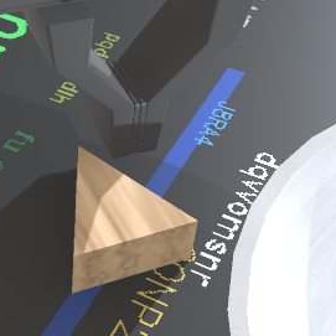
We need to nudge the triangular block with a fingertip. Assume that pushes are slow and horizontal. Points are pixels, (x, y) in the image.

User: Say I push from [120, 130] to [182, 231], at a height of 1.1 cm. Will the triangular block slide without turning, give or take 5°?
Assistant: No
